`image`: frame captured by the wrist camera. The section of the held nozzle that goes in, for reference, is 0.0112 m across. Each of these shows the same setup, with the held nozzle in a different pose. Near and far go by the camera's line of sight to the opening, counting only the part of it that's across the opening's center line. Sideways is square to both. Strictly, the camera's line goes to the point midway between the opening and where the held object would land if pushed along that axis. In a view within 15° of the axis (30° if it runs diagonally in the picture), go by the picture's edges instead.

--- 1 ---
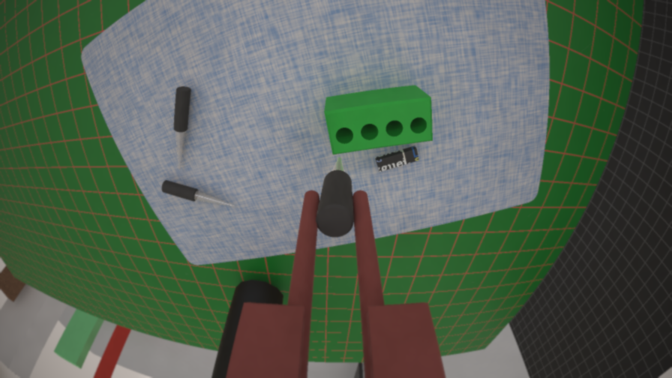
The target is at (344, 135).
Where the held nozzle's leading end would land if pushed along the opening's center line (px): (339, 144)

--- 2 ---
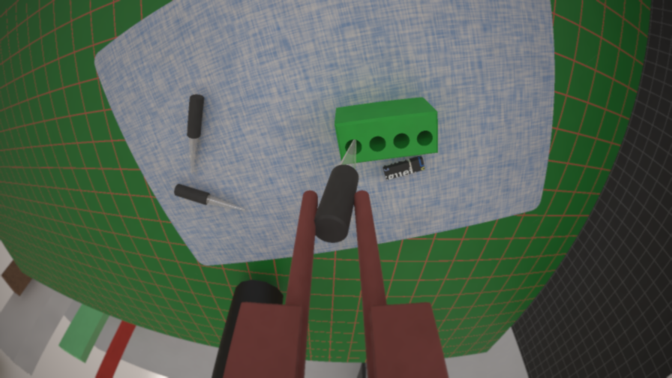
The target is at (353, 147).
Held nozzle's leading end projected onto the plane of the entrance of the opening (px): (353, 126)

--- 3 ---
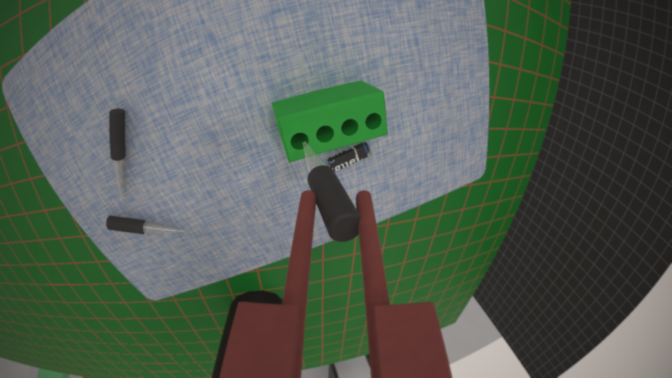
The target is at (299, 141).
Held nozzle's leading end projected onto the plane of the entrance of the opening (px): (300, 135)

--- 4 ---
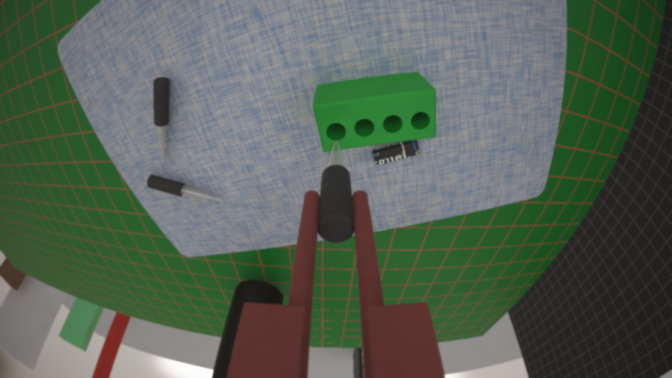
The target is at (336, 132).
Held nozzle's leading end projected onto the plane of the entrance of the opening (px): (336, 140)

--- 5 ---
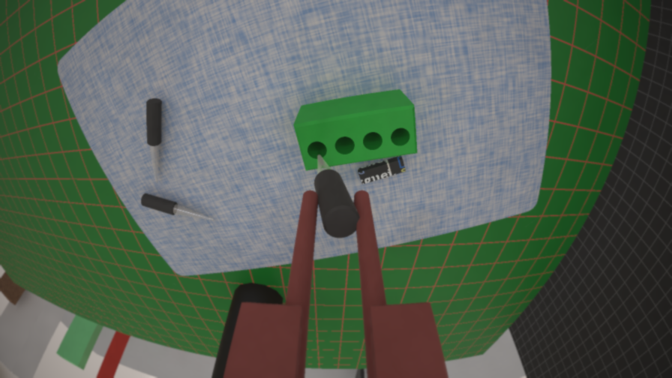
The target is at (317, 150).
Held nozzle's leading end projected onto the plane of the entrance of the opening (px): (319, 155)

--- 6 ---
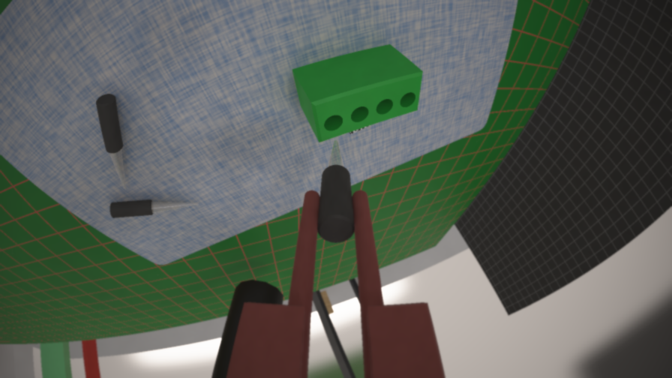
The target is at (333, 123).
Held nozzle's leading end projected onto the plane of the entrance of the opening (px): (332, 135)

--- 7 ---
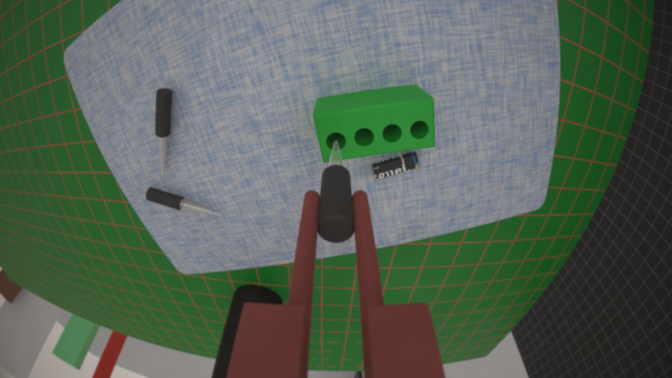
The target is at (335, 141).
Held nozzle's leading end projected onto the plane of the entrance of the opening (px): (335, 141)

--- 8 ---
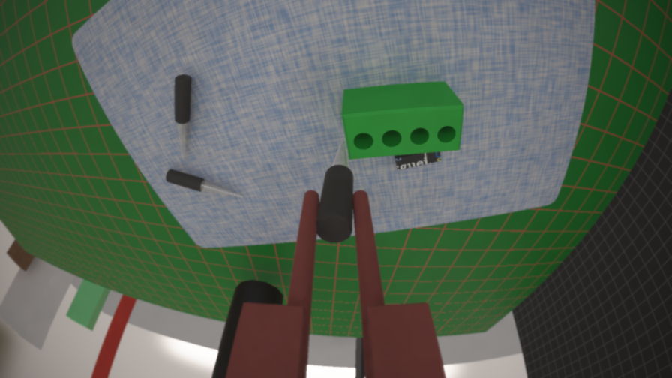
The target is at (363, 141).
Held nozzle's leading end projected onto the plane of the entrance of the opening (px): (342, 141)
